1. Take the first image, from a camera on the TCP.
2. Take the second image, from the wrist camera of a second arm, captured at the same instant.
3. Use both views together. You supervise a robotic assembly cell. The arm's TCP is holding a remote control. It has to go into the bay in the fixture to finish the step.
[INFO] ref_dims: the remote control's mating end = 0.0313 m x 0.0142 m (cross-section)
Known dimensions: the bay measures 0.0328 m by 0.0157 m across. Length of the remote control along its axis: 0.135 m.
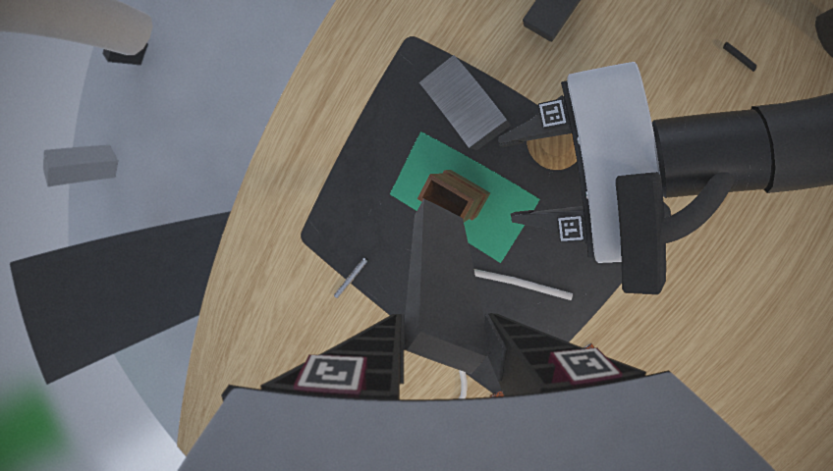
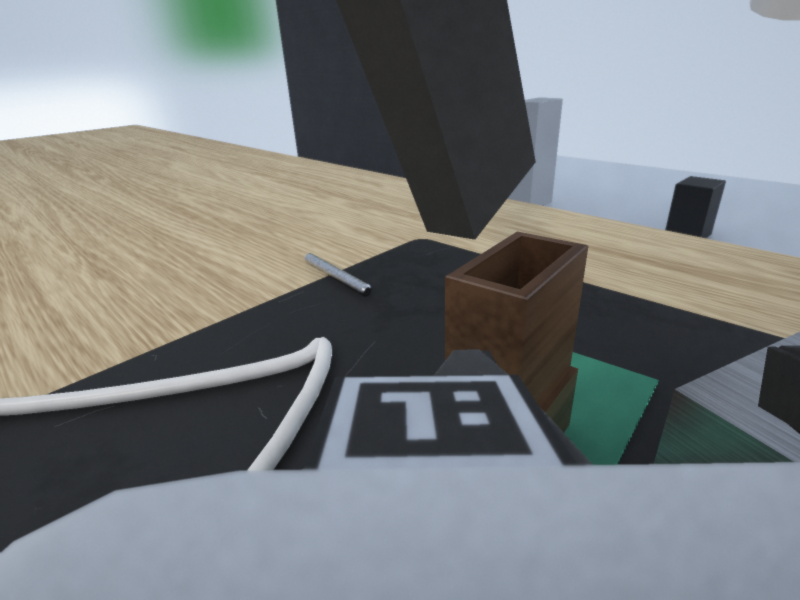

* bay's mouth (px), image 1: [444, 199]
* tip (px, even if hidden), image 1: [438, 215]
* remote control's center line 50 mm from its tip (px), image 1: [440, 248]
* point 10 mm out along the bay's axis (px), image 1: [441, 200]
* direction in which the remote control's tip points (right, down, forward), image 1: [0.04, -0.44, 0.89]
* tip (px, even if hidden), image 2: [483, 200]
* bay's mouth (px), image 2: [520, 259]
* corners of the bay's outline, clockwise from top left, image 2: [462, 274], [521, 235], [573, 246], [520, 289]
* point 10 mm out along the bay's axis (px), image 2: [523, 223]
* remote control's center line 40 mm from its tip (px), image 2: [438, 36]
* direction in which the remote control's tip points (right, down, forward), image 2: [0.33, 0.68, 0.65]
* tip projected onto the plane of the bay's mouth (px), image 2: [481, 257]
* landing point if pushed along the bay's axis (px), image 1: [444, 213]
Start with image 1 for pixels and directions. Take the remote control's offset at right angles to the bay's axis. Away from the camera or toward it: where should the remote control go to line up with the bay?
Toward it
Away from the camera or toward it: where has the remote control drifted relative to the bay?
Away from it
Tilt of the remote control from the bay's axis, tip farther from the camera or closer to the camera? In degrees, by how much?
farther, 11°
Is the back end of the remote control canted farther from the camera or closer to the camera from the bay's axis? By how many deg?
closer, 11°
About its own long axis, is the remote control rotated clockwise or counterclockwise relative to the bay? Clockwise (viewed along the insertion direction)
clockwise
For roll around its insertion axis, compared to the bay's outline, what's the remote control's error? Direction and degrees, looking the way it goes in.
Clockwise 2°
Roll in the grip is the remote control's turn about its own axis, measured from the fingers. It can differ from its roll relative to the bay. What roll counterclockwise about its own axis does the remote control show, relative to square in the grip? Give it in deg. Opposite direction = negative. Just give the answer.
-26
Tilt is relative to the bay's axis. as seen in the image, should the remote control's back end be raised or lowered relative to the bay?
it should be raised.
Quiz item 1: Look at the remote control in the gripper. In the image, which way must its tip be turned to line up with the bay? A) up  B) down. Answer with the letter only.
B
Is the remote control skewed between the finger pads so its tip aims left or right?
right
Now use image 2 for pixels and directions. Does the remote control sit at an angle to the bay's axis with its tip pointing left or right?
right
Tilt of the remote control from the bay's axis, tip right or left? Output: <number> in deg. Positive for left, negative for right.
-14
